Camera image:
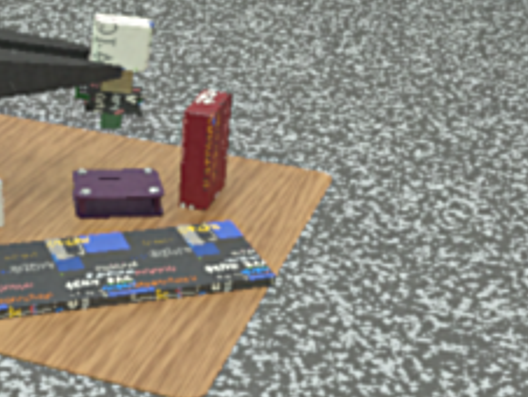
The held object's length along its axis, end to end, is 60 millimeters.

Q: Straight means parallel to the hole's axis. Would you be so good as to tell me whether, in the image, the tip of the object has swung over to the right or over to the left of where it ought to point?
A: It has swung 6° over to the left.
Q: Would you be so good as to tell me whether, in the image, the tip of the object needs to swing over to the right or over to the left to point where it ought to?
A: It needs to swing 6° over to the right.
